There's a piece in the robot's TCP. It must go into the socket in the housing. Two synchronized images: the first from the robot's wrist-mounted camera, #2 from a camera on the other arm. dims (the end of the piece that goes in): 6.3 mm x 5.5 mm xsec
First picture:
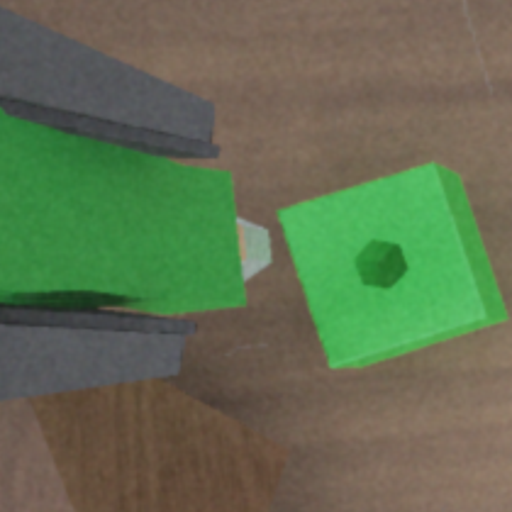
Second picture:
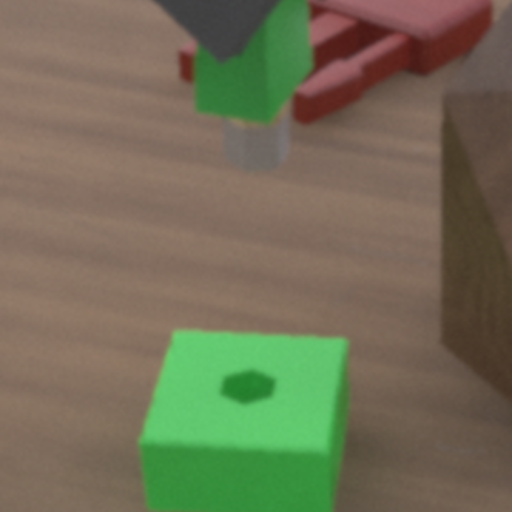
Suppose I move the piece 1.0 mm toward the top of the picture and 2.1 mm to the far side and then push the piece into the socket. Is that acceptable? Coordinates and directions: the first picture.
No. That move goes the wrong way. Turn the piece 12 degrees counterclockwise, as seen from its tail end. Shift the piece 1.0 mm toward the top of the picture and 2.1 mm to the near side. Then slide it straight in.
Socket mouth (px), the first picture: (381, 264)
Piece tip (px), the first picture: (242, 249)
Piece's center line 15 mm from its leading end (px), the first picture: (138, 233)
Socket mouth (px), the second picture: (248, 386)
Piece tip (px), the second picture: (256, 157)
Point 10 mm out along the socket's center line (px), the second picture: (243, 307)
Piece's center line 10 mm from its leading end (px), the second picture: (254, 58)
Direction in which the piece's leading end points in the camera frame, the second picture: [-0.04, 0.74, 0.67]
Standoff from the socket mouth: 27.2 mm
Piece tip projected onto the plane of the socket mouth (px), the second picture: (269, 388)
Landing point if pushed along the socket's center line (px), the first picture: (362, 269)
